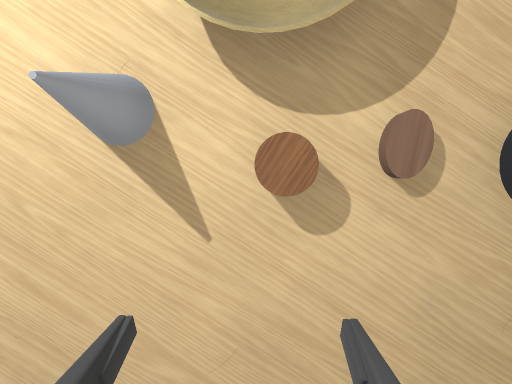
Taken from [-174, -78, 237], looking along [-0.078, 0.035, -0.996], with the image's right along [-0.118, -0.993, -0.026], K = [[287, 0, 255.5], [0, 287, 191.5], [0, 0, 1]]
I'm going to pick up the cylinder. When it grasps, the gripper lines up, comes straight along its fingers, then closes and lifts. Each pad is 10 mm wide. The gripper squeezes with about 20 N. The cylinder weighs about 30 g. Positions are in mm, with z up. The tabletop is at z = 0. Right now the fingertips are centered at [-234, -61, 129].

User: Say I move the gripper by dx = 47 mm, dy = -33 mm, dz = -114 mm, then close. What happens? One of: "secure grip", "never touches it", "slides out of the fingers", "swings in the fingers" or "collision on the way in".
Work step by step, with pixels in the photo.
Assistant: Open fingertips: [233, 182] and [338, 182]
Their height above the table: 15 mm
Way in: clear.
The fingers overlap it by 17 mm from their tips.
Width at the pads: 41 mm
Once gripped, the pads press on it about 25° from head-on.
Weight: about 30 g
Center of mass: [285, 164]
The pads can hold that.
Answer: secure grip

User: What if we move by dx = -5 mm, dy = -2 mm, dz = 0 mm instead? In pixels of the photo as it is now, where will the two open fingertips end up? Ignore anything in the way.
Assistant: [141, 335] and [346, 338]

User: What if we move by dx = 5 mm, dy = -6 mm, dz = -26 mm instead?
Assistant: [169, 283] and [337, 285]

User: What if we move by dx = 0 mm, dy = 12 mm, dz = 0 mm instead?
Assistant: [105, 326] and [309, 329]

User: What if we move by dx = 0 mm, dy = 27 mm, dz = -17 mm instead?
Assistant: [93, 309] and [270, 312]

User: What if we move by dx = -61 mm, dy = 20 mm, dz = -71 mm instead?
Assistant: [167, 357] and [290, 359]

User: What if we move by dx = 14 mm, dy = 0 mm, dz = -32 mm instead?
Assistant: [159, 262] and [320, 264]
